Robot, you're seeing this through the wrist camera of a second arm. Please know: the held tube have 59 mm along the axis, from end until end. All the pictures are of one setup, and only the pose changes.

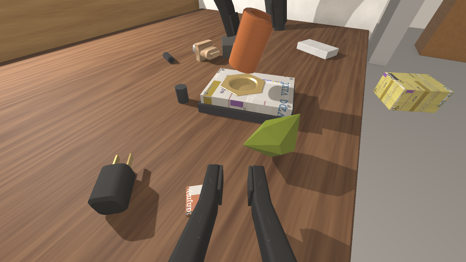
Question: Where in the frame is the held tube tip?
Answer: (242, 64)
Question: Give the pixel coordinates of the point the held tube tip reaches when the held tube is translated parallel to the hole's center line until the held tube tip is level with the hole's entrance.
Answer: (241, 85)
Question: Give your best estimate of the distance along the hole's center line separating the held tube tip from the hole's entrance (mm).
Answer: 30.0

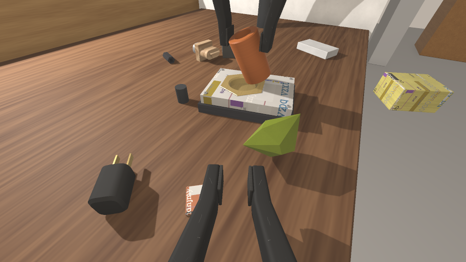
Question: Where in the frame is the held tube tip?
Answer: (257, 75)
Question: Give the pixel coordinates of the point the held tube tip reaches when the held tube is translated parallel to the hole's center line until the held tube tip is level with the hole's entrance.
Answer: (257, 82)
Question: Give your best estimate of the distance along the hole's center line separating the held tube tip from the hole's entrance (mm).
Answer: 10.2

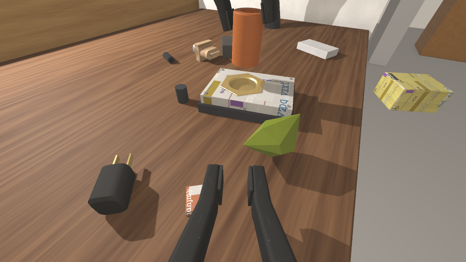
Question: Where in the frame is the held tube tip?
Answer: (245, 61)
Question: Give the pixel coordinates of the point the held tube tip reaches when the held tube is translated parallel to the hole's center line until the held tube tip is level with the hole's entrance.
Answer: (244, 80)
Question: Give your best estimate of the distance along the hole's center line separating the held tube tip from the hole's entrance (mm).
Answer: 27.6

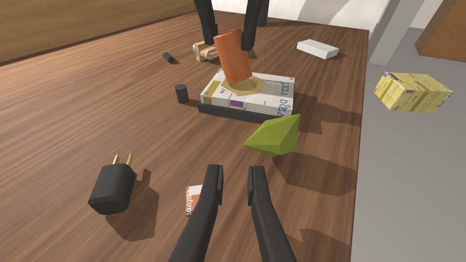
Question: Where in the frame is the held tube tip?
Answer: (239, 77)
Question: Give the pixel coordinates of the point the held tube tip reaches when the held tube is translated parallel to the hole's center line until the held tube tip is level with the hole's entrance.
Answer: (239, 82)
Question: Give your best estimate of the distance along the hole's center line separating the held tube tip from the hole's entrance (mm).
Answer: 7.1
